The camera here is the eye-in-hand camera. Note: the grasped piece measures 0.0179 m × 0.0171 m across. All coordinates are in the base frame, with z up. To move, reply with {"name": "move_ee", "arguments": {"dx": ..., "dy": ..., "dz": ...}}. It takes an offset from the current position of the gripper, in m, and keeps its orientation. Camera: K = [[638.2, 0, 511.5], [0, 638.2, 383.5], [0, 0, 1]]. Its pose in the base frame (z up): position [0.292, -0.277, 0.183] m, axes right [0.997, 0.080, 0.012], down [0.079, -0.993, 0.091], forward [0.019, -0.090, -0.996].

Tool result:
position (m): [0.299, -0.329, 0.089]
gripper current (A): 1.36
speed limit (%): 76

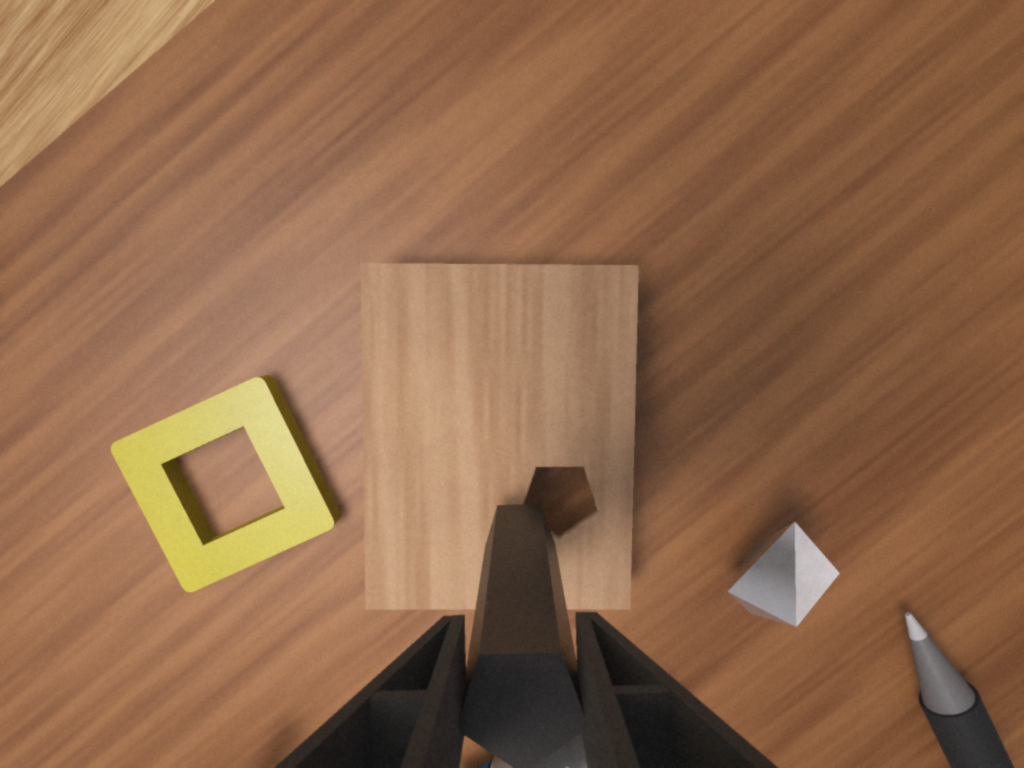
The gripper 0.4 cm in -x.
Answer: {"name": "move_ee", "arguments": {"dx": -0.004, "dy": 0.000, "dz": 0.000}}
